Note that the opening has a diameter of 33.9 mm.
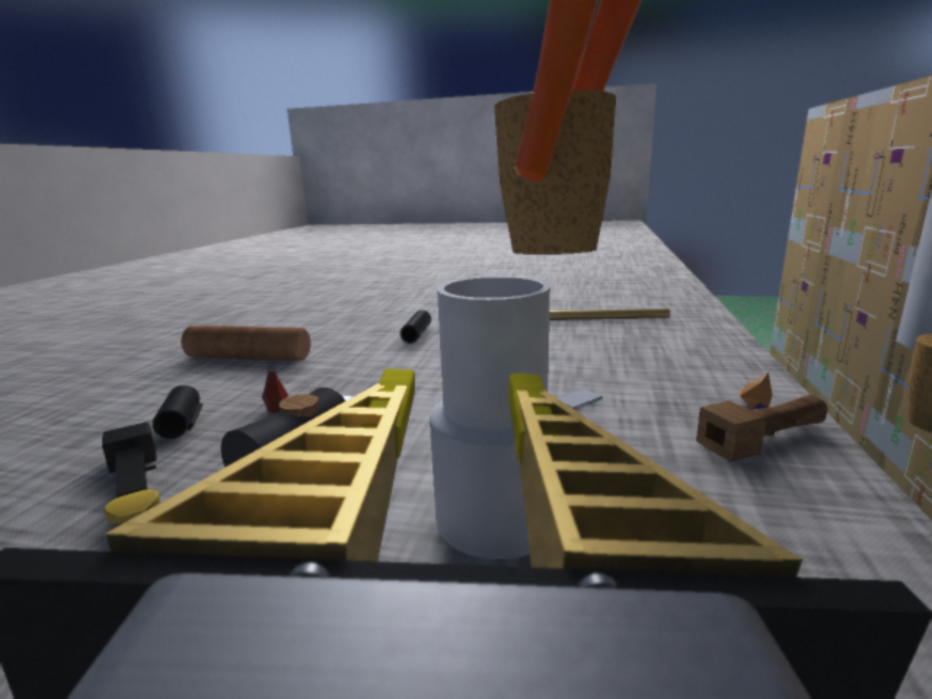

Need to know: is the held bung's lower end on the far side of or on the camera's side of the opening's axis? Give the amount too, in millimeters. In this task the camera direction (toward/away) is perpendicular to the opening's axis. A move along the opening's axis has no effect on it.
Hard to tell from this view: probably between 12.0 mm to the camera's side and 1.0 mm to the camera's side. A closer look or another angle would help.
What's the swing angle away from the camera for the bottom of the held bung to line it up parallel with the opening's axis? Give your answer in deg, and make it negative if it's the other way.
+3
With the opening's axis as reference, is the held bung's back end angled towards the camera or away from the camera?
away
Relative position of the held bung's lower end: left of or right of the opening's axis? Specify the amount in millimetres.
right, 20.0 mm
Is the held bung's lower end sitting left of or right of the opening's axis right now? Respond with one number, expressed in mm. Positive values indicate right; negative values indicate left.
+20.0
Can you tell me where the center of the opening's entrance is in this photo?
[493, 286]
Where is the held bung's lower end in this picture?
[554, 250]
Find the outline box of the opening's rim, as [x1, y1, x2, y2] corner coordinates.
[444, 277, 543, 297]
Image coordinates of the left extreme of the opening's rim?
[444, 287]
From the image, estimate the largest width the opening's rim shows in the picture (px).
99 px
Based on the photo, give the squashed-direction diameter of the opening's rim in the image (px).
21 px
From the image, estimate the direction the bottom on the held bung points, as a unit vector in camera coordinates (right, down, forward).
[0.04, 0.96, 0.26]
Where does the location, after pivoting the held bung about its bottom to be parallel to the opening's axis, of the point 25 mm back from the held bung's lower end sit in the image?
[555, 168]
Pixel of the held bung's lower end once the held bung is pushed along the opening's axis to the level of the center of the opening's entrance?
[553, 289]
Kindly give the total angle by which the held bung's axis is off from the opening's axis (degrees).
4°
